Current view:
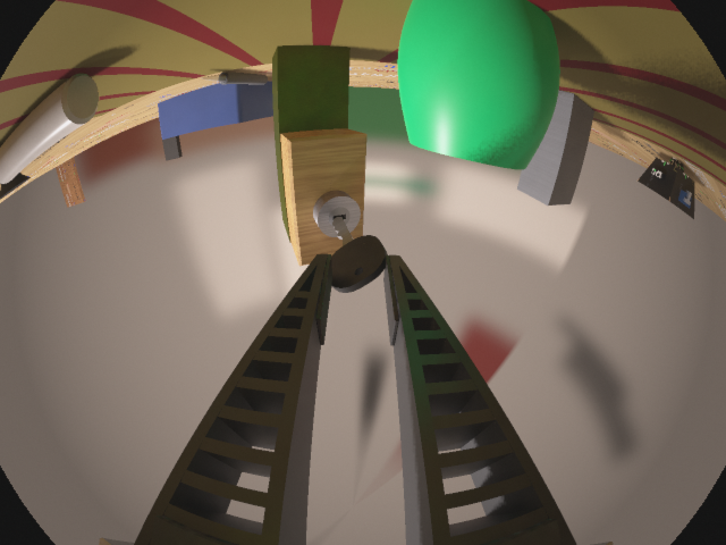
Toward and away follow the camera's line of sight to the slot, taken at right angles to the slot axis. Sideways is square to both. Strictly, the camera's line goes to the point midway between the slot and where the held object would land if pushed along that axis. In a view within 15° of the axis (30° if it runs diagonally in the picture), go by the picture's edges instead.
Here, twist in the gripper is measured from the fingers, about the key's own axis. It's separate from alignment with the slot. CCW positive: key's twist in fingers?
+30°
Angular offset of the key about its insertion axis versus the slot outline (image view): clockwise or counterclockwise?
counterclockwise
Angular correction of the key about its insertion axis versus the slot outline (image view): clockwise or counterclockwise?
clockwise
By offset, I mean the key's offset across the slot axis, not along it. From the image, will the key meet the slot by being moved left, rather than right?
No
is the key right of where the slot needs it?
no
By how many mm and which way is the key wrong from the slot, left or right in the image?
2 mm left
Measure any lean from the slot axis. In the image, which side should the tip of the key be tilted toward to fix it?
Left
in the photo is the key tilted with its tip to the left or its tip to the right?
right
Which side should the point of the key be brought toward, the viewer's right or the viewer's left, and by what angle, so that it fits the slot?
The viewer's left, 6°
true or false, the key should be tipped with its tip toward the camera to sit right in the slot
true
